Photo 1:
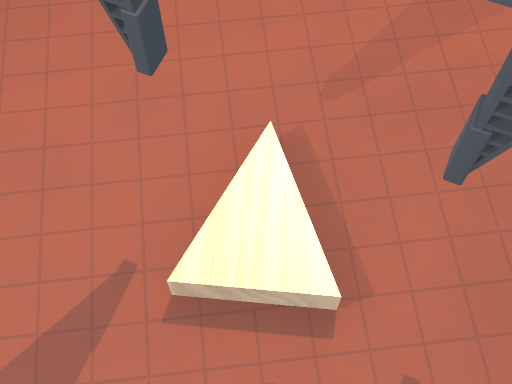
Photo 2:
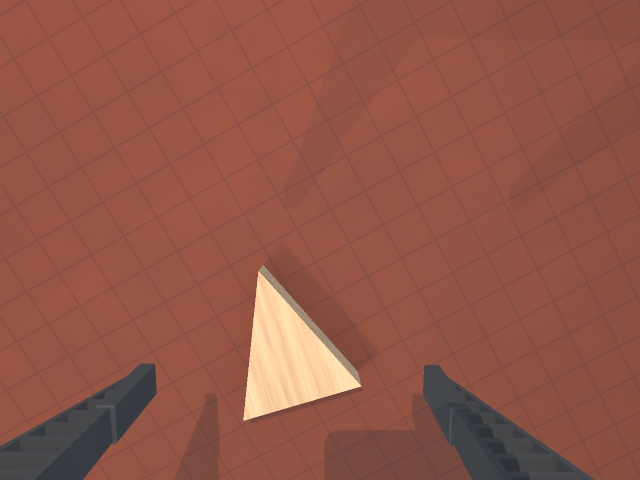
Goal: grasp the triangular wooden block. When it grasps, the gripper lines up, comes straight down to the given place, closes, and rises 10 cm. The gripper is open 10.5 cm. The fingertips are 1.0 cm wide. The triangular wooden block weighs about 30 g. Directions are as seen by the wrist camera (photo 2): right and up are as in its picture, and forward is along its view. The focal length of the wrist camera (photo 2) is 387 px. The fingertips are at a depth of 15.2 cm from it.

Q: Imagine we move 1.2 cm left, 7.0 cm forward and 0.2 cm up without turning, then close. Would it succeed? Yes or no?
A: Yes
